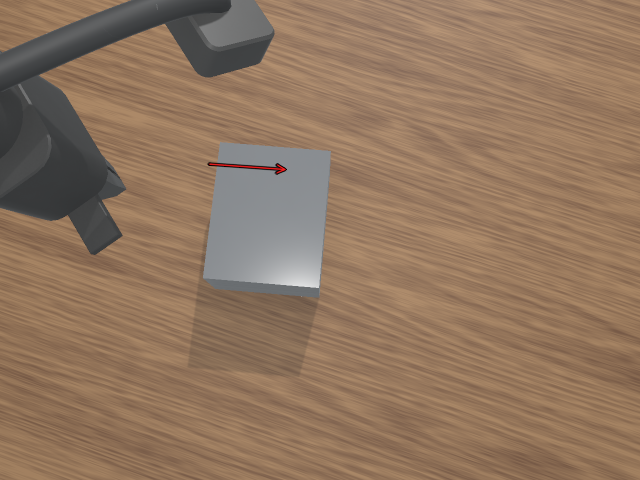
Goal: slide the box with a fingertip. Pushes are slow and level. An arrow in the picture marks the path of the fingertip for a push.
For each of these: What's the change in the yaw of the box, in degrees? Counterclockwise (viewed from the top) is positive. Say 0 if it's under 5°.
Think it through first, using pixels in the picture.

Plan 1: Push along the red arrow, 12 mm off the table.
Center of mass: [271, 222]
Path: [209, 164] to [284, 169]
Looking along the push, its line passes 58 mm left of the center of mass.
Pushing on the left turns it clockwise.
Answer: -39
